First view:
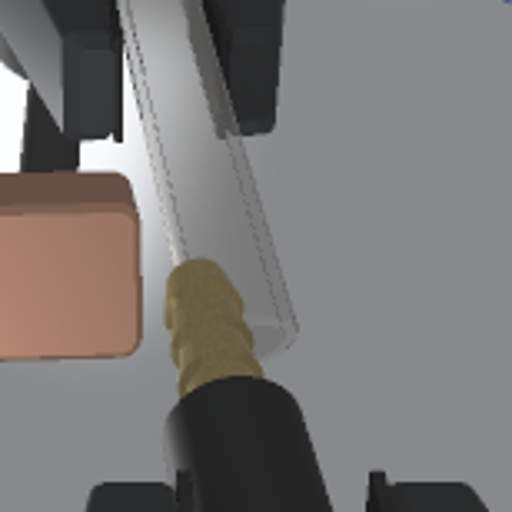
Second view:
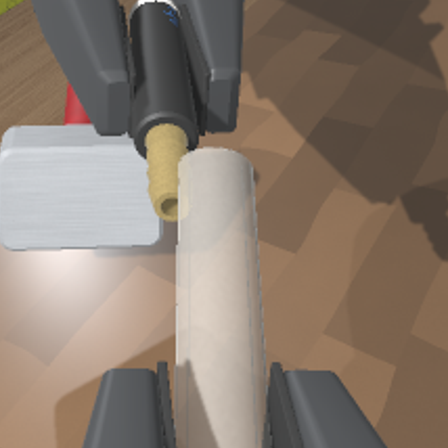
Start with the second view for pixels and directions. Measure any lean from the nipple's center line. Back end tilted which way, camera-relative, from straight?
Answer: Away from the camera.
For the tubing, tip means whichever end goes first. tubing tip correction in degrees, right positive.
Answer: -7
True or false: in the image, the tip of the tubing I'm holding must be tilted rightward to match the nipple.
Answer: False
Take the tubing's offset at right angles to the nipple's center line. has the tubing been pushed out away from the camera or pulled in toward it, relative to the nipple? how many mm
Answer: pulled in toward the camera, 9.2 mm
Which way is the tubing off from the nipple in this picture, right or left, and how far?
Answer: Right, 7.6 mm
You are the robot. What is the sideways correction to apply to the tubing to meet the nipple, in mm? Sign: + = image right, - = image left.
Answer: -7.6 mm
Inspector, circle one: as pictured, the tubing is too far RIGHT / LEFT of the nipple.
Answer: Right
